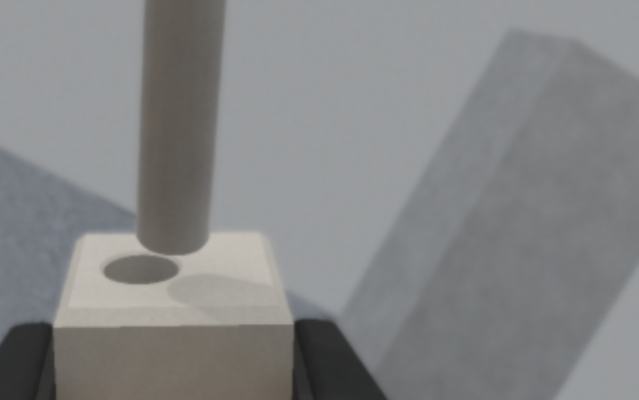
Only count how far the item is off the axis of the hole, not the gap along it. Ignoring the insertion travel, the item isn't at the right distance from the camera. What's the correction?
Move it farther from the camera.

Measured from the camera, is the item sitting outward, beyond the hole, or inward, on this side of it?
Inward

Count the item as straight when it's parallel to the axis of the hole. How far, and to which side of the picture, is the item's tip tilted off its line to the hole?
3° to the left

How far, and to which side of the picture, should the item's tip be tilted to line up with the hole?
3° to the right

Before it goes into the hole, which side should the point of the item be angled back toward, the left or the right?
It should be angled back toward the right.

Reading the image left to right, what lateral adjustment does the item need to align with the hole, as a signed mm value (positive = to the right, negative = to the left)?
-5.0 mm

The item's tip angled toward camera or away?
away

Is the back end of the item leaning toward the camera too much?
Yes

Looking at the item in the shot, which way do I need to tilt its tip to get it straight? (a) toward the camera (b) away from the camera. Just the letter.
a
